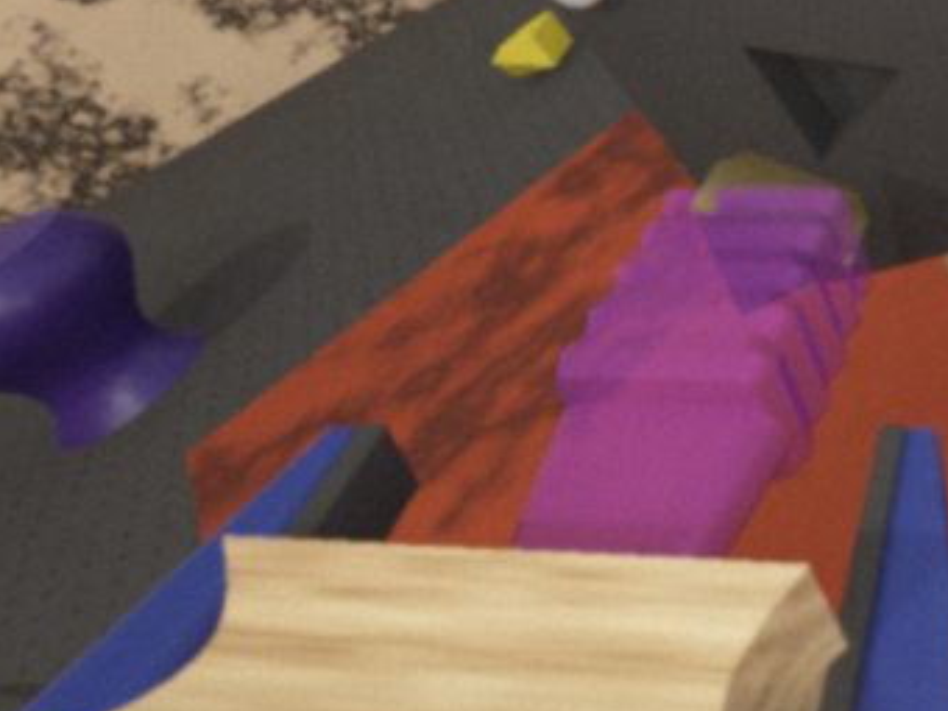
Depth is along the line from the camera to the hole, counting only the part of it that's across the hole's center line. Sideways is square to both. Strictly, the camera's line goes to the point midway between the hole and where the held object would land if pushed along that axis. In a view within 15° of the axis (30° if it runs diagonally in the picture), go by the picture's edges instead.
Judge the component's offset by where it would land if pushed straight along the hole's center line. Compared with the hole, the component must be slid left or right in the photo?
Left
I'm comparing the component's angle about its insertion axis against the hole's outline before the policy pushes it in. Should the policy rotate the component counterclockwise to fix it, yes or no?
Yes.
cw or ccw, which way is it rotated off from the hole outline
cw
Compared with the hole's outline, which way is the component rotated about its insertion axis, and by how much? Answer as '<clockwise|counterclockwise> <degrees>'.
clockwise 15
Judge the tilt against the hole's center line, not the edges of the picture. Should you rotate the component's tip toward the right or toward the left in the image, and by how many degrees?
Toward the left, 2°
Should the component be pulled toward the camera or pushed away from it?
pulled
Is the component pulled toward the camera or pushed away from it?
pushed
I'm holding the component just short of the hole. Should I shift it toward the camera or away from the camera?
I should shift it toward the camera.
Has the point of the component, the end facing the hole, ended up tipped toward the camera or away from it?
Toward the camera
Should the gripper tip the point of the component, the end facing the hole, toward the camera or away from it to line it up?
Away from it
